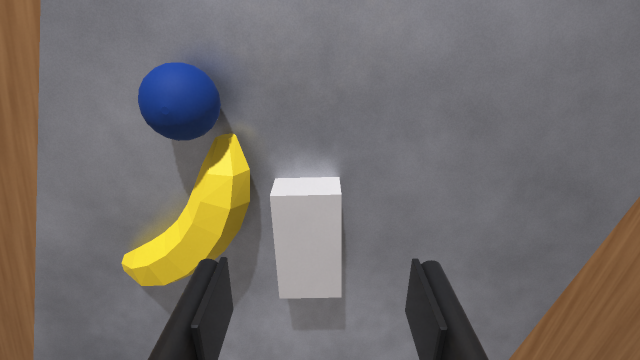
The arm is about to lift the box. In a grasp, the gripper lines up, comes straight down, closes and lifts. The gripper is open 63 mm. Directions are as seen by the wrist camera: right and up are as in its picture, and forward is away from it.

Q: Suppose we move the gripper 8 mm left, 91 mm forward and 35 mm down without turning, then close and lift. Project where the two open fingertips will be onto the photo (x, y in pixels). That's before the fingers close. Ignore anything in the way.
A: (255, 295) and (357, 296)

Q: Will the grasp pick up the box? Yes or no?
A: Yes
